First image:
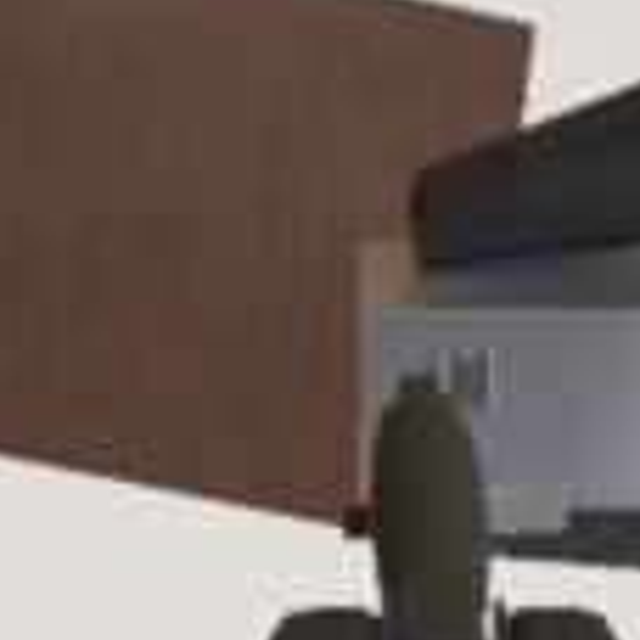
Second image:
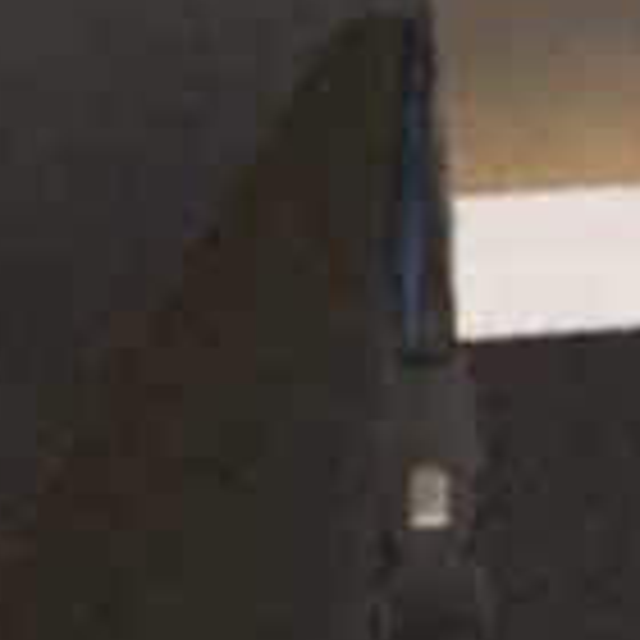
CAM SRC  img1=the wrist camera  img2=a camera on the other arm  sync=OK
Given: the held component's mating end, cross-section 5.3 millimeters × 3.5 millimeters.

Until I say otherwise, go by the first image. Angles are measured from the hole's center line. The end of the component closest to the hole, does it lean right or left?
It leans left.
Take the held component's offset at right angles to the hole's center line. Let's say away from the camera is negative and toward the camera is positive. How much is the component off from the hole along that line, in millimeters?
+9.4 mm
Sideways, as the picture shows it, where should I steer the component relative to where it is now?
Further right
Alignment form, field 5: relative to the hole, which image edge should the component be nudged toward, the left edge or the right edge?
Right edge
